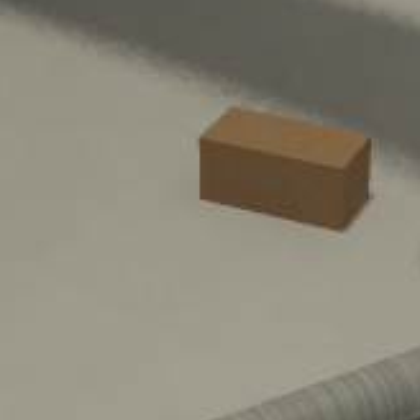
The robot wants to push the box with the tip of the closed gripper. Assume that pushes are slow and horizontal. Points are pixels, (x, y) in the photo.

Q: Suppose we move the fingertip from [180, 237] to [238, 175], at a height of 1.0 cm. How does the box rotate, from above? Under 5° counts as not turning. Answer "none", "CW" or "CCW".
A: CW
